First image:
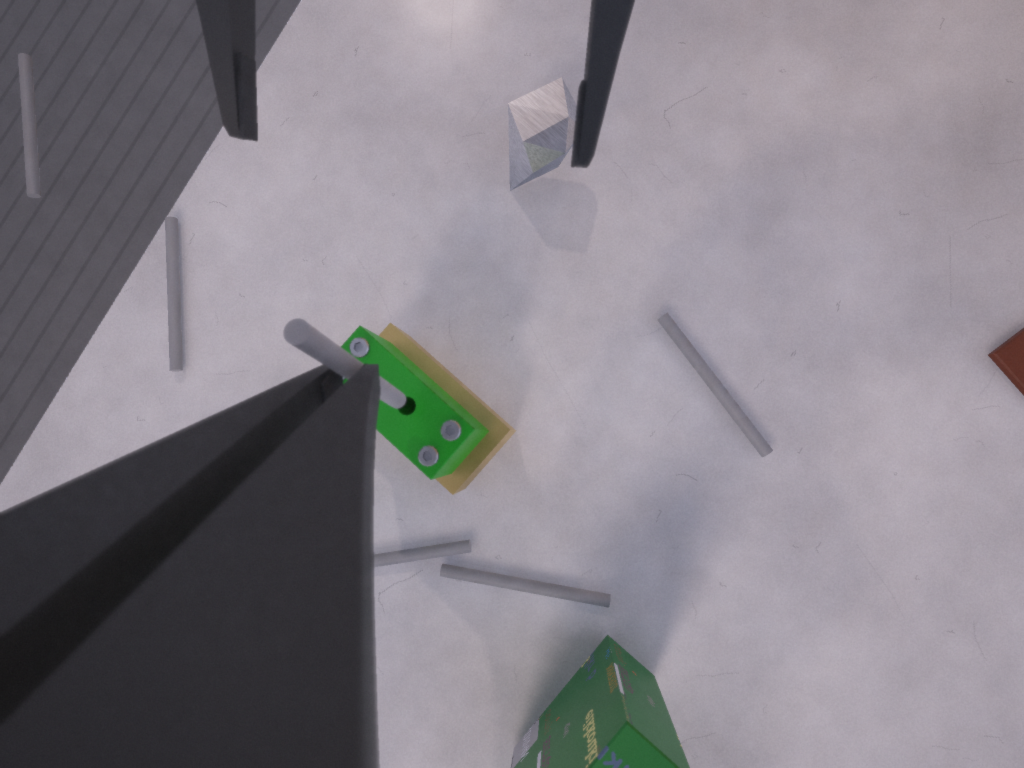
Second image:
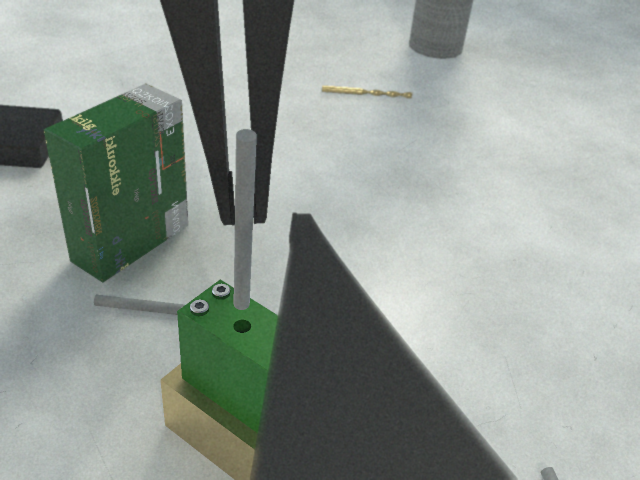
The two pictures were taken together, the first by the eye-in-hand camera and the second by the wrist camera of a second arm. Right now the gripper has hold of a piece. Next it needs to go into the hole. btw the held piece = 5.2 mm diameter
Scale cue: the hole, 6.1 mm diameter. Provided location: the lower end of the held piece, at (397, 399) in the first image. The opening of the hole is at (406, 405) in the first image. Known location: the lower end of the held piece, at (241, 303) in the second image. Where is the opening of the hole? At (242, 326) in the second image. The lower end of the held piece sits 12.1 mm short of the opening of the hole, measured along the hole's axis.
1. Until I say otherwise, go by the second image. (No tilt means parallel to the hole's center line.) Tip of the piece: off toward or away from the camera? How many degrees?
Away, 7°
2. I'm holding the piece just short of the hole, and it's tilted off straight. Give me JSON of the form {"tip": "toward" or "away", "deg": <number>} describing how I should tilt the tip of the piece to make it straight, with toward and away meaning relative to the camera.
{"tip": "toward", "deg": 7}
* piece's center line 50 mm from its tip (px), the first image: (335, 357)
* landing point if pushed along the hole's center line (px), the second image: (241, 328)
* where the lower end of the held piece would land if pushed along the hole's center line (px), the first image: (407, 402)
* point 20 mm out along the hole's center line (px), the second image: (242, 283)
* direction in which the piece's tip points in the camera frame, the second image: [-0.10, 0.68, 0.72]
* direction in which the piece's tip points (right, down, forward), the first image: [0.09, 0.21, 0.97]
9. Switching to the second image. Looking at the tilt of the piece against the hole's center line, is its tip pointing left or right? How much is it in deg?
left, 1 degree
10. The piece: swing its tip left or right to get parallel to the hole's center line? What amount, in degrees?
right, 1 degree
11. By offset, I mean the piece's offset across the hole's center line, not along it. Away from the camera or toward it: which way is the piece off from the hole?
toward
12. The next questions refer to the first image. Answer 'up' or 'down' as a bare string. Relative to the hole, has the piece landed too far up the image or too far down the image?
up
